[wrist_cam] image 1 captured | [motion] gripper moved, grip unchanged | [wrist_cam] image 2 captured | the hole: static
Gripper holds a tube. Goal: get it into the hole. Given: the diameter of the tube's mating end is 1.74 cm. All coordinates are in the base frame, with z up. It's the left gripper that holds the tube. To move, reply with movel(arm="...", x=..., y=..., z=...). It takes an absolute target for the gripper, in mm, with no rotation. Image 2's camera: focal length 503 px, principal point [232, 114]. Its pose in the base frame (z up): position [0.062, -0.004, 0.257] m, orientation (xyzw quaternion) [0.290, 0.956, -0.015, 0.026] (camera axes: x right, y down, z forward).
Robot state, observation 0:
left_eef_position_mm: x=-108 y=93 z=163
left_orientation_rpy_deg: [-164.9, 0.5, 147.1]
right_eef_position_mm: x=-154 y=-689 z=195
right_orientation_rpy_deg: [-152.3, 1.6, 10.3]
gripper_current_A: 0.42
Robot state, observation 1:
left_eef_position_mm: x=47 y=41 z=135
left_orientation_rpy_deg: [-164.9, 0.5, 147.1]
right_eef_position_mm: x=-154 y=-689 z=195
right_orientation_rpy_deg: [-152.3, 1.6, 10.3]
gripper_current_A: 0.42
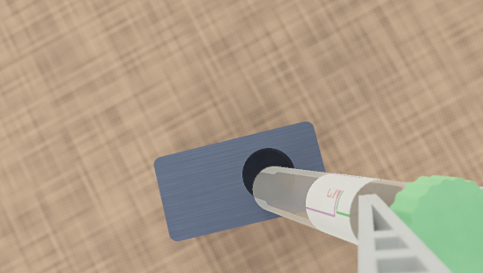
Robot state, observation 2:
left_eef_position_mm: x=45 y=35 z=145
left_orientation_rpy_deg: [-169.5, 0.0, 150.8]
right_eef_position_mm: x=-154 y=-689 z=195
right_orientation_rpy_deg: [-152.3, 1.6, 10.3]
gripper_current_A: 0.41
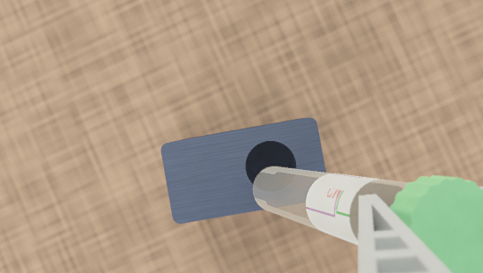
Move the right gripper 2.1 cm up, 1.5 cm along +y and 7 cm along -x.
movel(arm="right", x=-224, y=-674, z=216)
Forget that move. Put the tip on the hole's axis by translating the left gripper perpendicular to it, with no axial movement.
movel(arm="left", x=41, y=28, z=145)
